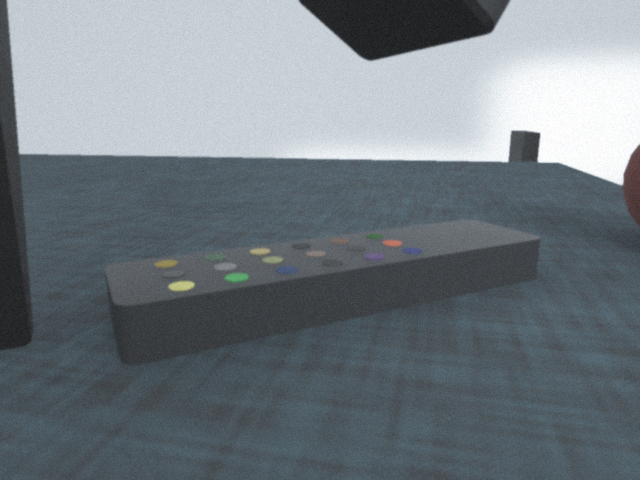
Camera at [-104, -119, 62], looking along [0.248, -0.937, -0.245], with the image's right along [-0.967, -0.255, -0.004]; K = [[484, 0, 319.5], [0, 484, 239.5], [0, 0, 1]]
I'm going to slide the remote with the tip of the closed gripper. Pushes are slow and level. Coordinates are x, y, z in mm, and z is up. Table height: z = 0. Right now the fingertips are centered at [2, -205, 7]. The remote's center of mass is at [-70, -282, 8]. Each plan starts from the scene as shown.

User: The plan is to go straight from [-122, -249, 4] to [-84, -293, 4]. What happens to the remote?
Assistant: It slides, and turns counterclockwise by about 15° (seen from above).

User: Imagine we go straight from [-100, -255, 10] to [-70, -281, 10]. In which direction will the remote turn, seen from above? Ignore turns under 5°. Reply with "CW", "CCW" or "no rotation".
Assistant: no rotation

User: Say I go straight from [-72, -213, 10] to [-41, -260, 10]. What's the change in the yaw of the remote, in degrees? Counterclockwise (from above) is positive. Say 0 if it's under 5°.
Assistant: -18

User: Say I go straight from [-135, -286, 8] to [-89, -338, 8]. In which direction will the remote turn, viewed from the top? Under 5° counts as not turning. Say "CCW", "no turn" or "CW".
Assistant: CCW
